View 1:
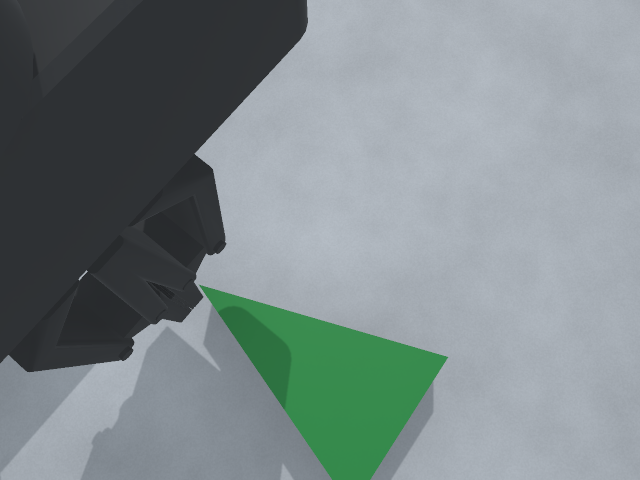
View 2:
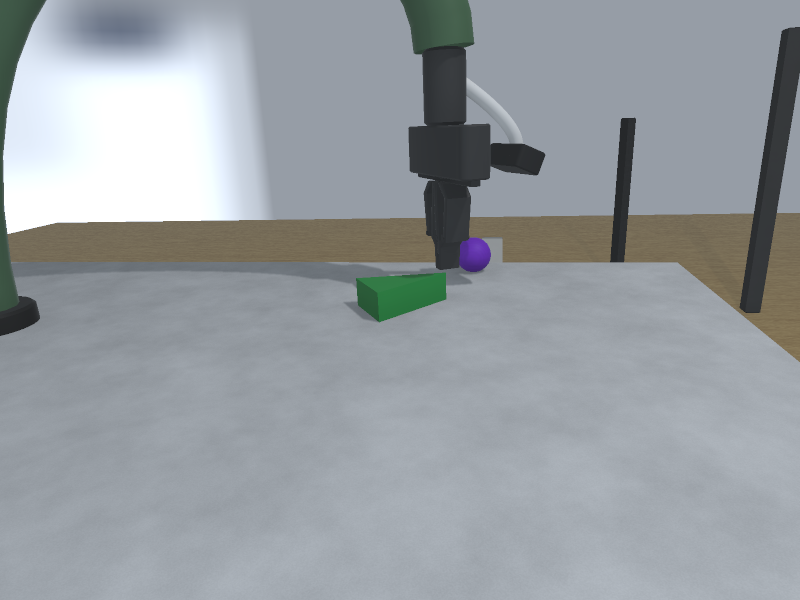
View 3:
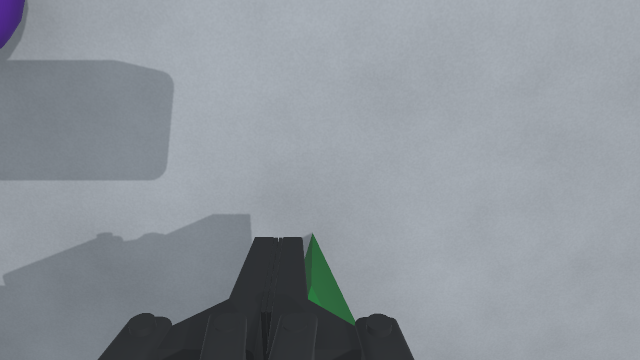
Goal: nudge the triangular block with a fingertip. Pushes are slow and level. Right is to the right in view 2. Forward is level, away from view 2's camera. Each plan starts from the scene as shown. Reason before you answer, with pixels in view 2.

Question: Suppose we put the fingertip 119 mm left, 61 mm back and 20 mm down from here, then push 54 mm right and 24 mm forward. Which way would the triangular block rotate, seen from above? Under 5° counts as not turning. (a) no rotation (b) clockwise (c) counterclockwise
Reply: Center of mass: (394, 294)
Path: (332, 307) to (388, 298)
The line of the push goes through the center of mass.
That leaves almost no lever to turn it.
Answer: a

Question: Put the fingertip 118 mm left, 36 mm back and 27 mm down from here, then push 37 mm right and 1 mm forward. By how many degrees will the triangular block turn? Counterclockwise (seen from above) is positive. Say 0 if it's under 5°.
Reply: Center of mass: (394, 294)
Path: (336, 306) to (372, 304)
The line of the push goes through the center of mass.
That leaves almost no lever to turn it.
Answer: 0
